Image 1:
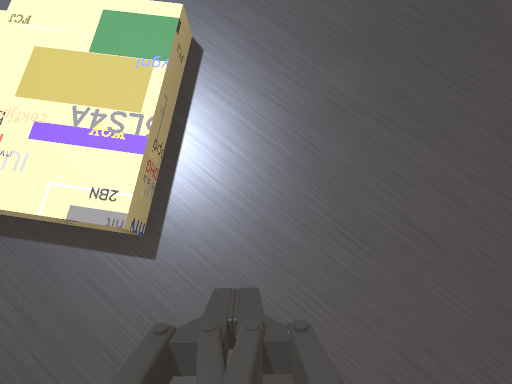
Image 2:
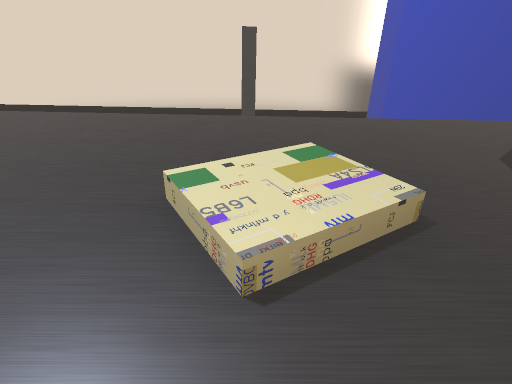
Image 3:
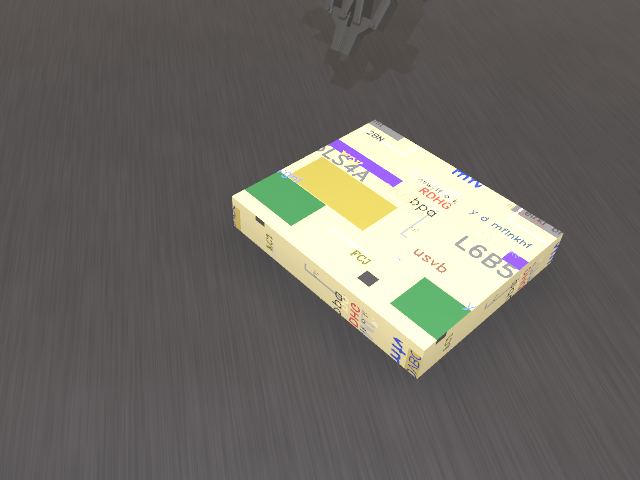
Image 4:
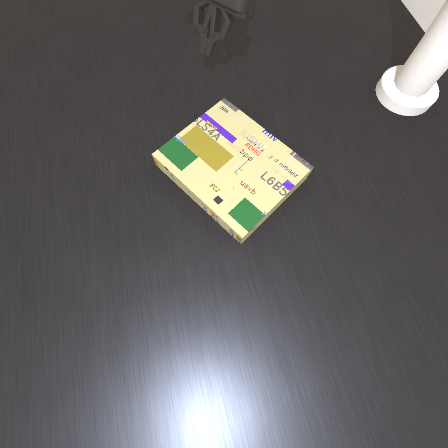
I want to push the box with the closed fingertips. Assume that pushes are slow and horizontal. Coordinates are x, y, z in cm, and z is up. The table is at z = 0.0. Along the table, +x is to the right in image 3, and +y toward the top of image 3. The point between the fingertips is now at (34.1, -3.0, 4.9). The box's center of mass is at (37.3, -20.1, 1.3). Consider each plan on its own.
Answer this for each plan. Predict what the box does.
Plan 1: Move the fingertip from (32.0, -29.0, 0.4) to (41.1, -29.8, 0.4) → It slides, and turns counterclockwise by about 25° (seen from above).
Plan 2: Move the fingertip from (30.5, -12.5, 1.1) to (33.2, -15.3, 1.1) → It slides along with almost no turn.
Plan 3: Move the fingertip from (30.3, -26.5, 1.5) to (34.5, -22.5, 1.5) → It slides along with almost no turn.
